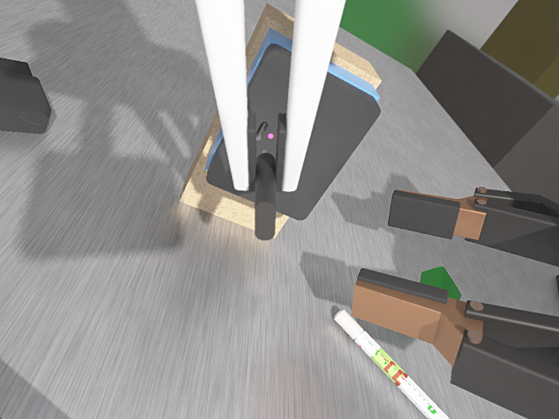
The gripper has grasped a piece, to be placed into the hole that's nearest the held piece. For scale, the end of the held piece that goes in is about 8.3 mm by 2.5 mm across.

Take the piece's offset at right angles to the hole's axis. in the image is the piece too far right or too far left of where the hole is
too far right
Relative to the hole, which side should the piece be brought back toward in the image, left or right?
Left
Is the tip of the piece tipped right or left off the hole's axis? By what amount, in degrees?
0°
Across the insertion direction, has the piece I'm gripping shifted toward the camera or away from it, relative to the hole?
It has shifted toward the camera.
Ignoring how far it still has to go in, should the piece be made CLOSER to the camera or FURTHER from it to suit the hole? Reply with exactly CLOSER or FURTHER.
FURTHER
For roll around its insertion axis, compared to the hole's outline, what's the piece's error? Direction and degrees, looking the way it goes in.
Counterclockwise 26°
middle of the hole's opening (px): [261, 131]
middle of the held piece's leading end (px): [265, 159]
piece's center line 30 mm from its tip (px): [265, 212]
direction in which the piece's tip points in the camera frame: [-0.02, -0.60, 0.80]
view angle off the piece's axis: 30°
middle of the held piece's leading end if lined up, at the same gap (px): [260, 163]
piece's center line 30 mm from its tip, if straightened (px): [265, 212]
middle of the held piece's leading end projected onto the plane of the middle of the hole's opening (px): [266, 128]
